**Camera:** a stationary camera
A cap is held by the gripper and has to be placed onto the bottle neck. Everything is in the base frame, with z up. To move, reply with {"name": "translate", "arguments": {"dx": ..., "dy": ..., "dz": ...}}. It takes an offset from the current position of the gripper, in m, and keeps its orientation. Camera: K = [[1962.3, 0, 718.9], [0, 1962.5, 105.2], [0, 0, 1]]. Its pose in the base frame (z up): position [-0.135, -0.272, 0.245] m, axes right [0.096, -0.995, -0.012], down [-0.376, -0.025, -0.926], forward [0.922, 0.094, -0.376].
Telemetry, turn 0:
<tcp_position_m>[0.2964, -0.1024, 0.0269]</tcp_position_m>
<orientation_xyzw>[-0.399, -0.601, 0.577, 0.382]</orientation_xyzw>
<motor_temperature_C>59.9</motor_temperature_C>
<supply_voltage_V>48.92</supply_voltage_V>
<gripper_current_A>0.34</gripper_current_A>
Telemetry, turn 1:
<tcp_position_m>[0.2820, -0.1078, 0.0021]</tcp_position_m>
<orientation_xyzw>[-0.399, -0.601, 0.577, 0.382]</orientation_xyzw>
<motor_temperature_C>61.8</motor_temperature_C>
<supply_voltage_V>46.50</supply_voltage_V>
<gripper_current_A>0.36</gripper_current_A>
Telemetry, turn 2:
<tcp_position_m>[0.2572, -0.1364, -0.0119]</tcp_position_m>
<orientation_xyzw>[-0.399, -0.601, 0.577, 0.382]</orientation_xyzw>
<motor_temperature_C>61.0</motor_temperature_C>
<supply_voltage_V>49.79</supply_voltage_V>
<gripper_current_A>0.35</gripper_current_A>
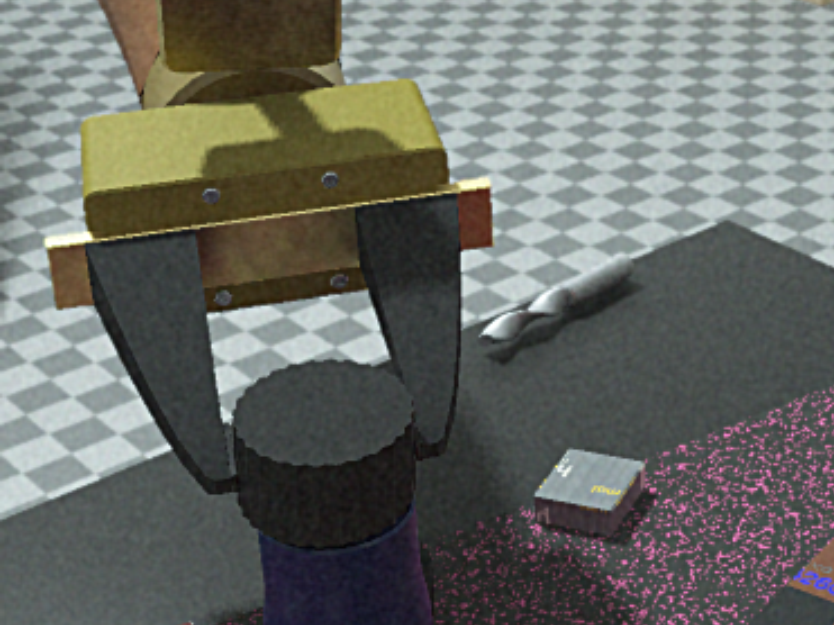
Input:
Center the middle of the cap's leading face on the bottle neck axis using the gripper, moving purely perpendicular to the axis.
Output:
{"name": "translate", "arguments": {"dx": 0.0008, "dy": -0.0016, "dz": 0.0000}}
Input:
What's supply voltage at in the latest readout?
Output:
49.79 V
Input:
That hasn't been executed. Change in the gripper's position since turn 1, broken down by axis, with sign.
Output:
[-0.0248, -0.0286, -0.0140]
